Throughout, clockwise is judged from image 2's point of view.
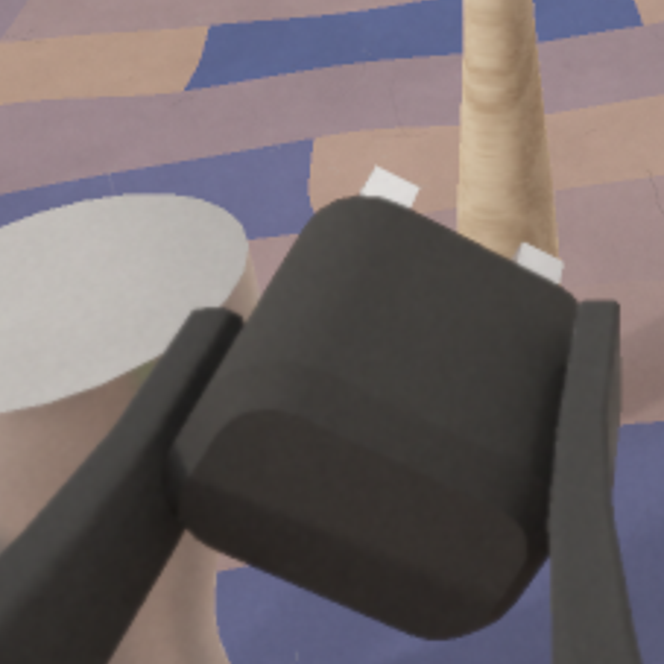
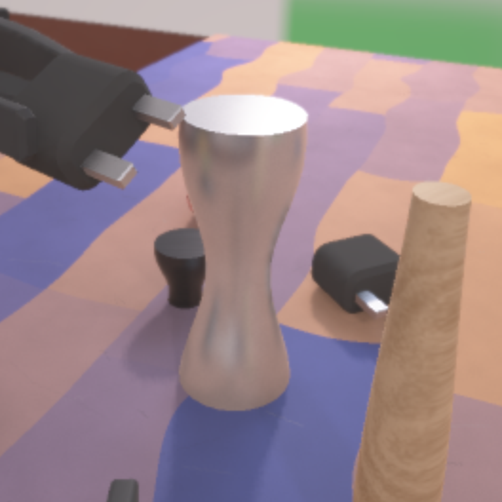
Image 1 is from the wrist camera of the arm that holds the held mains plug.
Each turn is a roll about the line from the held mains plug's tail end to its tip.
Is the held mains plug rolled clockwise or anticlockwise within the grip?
anticlockwise
